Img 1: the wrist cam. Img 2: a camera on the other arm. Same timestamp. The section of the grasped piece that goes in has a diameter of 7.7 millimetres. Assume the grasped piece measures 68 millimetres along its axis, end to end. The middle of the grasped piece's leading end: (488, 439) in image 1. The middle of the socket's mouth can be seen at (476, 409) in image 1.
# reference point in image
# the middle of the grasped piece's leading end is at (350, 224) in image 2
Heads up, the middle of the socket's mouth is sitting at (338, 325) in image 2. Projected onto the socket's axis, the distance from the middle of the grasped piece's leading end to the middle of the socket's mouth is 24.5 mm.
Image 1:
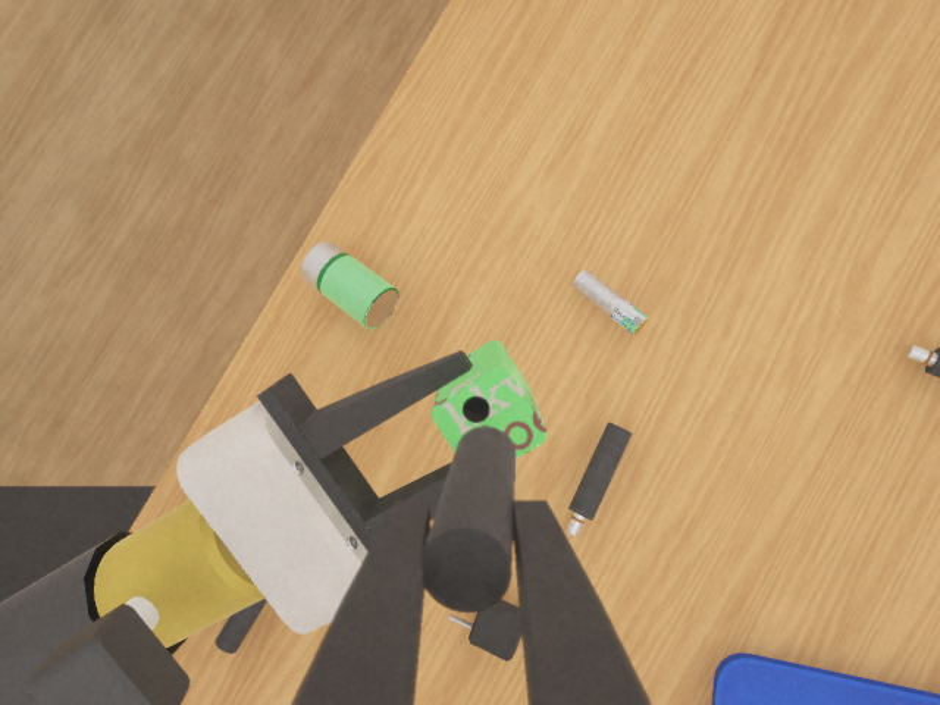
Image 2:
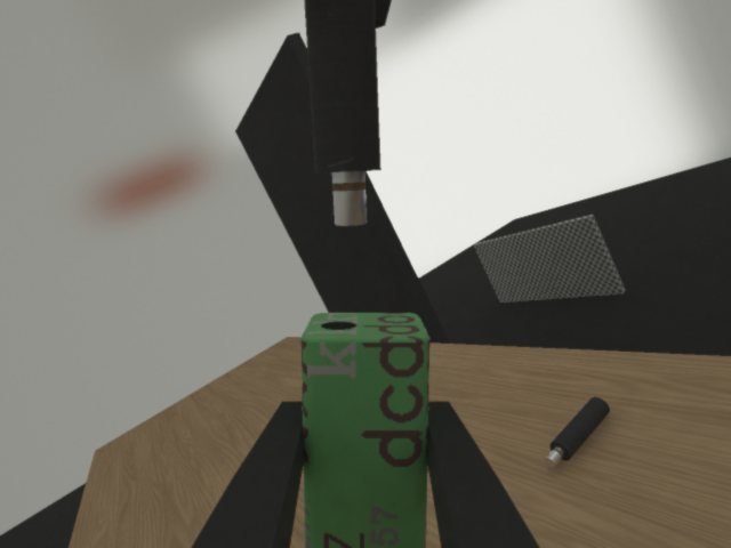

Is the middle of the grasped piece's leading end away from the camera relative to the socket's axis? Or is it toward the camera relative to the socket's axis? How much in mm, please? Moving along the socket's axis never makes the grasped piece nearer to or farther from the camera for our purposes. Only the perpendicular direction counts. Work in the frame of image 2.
Away, 2 mm
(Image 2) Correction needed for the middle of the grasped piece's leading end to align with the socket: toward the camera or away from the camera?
Toward
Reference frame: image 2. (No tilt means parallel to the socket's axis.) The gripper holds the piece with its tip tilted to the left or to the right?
The tip is tilted to the right.
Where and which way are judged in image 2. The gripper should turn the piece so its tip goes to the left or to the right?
So the tip goes to the left.
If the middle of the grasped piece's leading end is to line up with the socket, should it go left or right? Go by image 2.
Left
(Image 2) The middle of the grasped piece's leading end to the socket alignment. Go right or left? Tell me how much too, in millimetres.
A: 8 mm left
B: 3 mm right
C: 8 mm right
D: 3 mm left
D
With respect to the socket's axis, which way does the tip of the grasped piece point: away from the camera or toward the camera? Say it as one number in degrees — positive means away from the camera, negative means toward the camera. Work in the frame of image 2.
+4
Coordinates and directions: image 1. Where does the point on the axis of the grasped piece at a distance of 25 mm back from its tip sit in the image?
(482, 473)
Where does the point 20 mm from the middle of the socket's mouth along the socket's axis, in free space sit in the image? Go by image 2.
(338, 243)
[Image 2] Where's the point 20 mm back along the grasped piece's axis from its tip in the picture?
(346, 138)
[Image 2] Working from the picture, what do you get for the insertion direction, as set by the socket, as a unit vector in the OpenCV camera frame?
[0.00, 0.99, 0.13]
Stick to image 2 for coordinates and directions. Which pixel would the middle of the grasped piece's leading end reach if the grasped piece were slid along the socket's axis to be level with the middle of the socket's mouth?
(351, 323)
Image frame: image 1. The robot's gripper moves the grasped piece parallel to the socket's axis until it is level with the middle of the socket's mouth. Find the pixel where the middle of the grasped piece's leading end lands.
(486, 414)
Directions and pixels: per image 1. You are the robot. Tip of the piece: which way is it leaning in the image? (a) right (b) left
a
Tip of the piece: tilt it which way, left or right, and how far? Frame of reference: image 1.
5° to the left
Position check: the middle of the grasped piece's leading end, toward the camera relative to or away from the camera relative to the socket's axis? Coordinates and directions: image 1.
Away
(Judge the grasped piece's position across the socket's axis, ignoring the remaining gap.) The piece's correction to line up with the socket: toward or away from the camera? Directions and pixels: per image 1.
Toward
